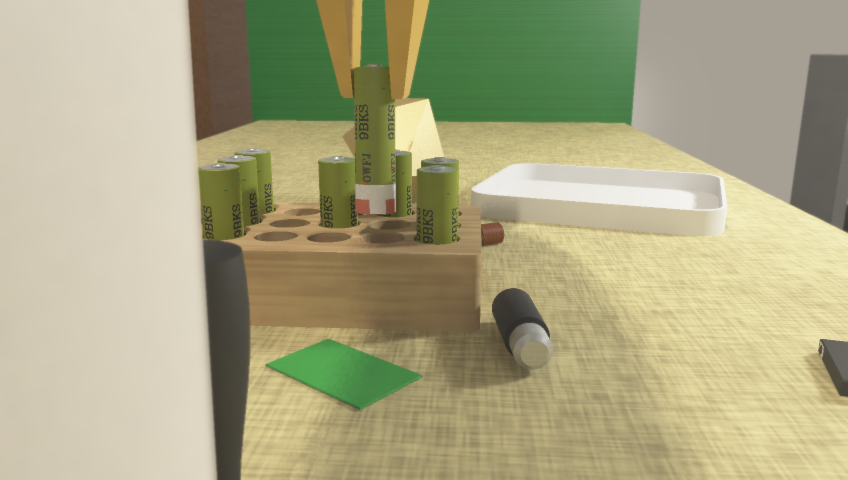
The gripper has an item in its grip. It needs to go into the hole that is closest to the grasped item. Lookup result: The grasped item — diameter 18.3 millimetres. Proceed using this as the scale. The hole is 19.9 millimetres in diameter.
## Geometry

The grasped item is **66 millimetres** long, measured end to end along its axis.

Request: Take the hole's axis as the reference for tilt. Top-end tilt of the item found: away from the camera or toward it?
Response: The top end is tilted 7° away from the camera.
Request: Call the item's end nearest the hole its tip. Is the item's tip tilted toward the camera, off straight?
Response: Yes.
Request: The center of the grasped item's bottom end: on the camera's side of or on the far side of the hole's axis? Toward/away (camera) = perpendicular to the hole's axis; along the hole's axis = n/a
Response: far side
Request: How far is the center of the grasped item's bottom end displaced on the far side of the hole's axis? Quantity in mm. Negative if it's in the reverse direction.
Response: +5
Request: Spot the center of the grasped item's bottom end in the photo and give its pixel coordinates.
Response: (375, 212)
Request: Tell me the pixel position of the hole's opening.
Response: (382, 237)
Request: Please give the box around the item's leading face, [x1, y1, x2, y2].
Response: [355, 210, 395, 214]
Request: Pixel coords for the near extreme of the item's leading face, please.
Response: (375, 214)
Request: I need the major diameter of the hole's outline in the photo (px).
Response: 44 px
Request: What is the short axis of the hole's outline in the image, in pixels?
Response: 11 px
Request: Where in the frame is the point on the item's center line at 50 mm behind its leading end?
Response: (374, 101)
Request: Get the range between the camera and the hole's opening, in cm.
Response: 31.6 cm
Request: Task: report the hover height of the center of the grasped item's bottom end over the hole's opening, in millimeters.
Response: 10 mm
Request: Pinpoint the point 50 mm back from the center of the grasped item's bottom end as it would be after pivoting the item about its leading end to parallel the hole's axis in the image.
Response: (373, 102)
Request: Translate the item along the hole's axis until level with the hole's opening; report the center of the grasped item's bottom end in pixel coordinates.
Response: (376, 234)
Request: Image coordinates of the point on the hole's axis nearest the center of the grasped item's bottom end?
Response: (382, 215)
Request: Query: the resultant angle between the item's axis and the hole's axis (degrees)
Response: 7°
